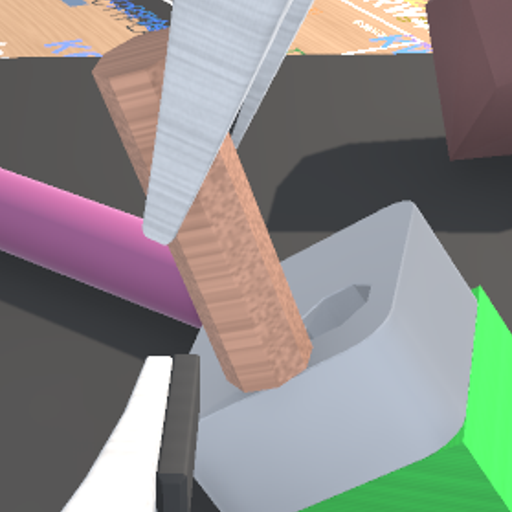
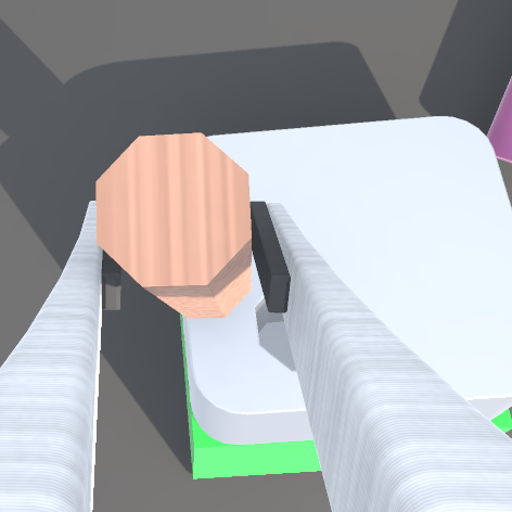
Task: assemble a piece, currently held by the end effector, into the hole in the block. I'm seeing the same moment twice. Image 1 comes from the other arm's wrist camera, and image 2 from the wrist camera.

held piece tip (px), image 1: [269, 363]
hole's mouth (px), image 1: [332, 310]
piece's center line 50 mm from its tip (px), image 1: [166, 115]
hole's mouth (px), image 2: [304, 322]
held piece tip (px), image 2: [204, 272]
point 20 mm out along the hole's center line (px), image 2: [322, 277]
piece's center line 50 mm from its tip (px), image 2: [181, 226]
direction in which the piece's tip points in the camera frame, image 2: [0.17, 0.19, 0.97]
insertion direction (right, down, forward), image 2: [0.09, 0.46, 0.89]
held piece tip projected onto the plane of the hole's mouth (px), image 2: [204, 278]
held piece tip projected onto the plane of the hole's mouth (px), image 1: [277, 374]
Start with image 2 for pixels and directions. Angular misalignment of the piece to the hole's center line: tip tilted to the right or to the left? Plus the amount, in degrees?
right, 0.6°
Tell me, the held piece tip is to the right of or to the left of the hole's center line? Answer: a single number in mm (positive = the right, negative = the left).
-18
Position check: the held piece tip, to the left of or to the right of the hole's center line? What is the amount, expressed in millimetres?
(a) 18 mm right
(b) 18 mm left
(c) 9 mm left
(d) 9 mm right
b
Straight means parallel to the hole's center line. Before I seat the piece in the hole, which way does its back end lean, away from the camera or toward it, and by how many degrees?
Toward the camera, by 16.6 degrees.
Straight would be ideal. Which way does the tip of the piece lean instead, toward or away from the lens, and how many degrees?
Away from the lens, 16.6°
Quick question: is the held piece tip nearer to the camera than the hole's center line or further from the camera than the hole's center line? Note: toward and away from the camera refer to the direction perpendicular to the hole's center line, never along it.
further
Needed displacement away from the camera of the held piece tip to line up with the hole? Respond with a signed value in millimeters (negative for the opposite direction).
-4
